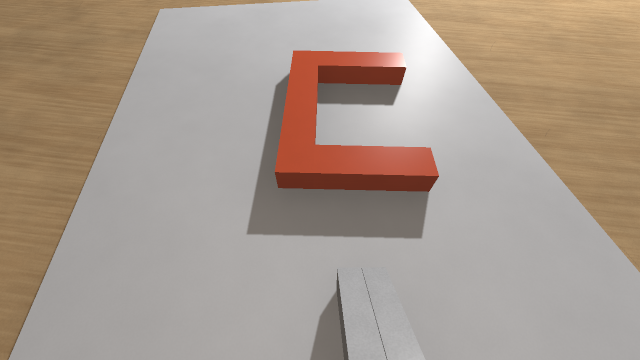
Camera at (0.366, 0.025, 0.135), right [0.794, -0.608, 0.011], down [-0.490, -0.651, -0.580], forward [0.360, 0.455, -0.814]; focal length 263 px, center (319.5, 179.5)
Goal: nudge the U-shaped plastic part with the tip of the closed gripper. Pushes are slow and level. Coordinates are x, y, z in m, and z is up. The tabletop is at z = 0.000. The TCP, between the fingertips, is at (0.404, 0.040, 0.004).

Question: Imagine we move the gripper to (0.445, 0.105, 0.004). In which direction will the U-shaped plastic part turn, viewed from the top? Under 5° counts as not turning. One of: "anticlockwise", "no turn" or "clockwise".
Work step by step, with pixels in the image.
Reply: The push goes from (360, 277) to (340, 156).
In the image, it goes mostly up.
The center of mass is at (334, 109).
The push's line passes through the center of mass.
Pushing up, through the center of mass, slides it with almost no turn.
Answer: no turn
